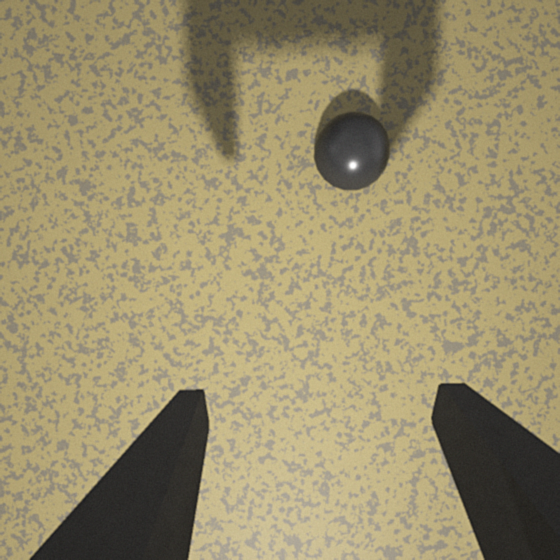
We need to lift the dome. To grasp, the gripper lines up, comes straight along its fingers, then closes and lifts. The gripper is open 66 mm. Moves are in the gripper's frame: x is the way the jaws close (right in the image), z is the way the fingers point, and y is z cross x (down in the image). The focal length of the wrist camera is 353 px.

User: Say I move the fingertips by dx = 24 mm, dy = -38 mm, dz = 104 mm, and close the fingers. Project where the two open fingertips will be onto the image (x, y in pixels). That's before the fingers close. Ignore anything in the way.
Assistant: (282, 193) and (412, 189)

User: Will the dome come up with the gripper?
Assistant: No
